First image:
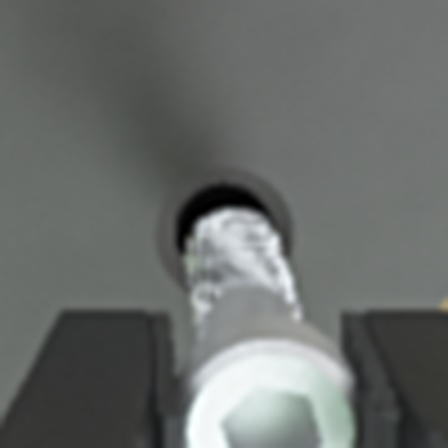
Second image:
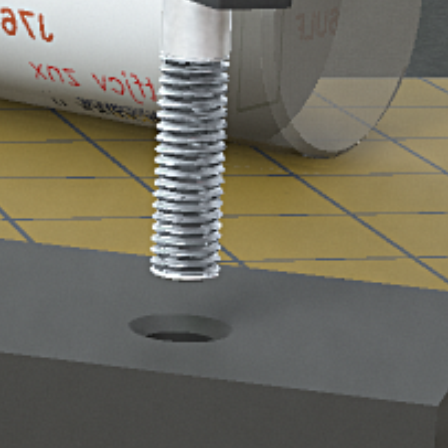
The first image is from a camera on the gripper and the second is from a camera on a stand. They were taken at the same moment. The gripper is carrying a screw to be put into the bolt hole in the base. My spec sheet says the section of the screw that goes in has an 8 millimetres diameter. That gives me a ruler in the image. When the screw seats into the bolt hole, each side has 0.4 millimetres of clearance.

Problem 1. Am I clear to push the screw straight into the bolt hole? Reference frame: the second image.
Yes. It's lined up and straight, so guide it straight in.

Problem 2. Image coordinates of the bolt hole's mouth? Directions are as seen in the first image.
(224, 235)

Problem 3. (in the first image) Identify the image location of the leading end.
(232, 253)

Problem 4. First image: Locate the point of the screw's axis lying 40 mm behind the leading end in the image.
(262, 392)

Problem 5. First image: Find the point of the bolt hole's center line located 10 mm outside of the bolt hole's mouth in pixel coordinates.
(230, 263)

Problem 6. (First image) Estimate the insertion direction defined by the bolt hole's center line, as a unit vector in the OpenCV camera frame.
[0.00, -0.25, 0.97]

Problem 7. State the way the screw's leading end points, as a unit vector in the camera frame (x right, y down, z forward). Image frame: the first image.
[0.00, -0.25, 0.97]

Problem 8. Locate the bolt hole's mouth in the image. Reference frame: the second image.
(180, 327)

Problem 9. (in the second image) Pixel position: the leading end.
(184, 273)

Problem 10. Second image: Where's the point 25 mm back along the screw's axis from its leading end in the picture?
(194, 53)

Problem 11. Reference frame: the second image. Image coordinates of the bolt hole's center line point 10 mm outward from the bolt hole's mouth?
(184, 242)

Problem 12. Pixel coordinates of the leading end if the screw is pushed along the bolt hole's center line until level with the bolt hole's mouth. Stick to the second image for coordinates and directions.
(182, 328)

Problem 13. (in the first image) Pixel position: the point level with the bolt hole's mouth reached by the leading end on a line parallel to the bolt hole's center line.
(228, 235)

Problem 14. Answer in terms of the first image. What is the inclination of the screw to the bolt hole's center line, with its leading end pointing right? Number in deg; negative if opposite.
0

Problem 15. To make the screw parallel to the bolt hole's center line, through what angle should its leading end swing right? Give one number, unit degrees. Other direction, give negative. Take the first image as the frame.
0
